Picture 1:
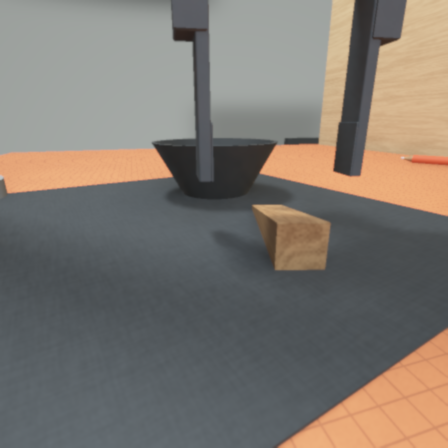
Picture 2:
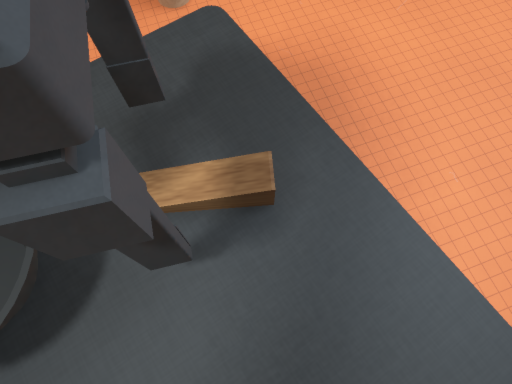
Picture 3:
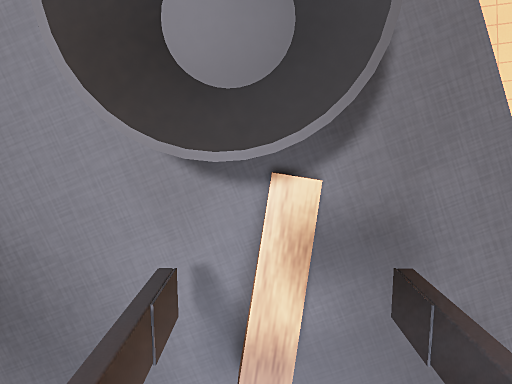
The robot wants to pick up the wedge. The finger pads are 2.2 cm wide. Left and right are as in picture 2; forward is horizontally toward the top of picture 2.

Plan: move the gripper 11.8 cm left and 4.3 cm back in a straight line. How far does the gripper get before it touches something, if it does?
About 5.2 cm
